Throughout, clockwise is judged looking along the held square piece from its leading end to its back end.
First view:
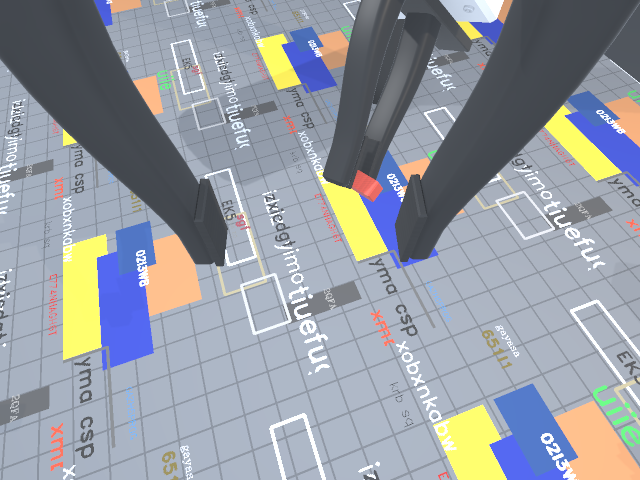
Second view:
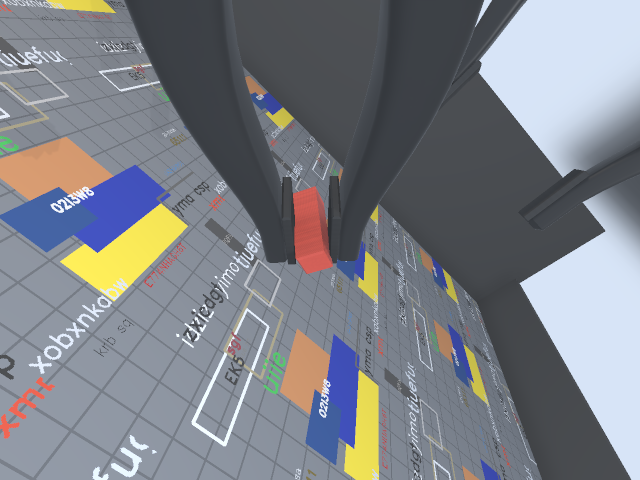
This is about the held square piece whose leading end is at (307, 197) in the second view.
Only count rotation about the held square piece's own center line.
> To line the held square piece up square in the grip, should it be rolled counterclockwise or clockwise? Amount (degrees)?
Counterclockwise, 19.4 degrees
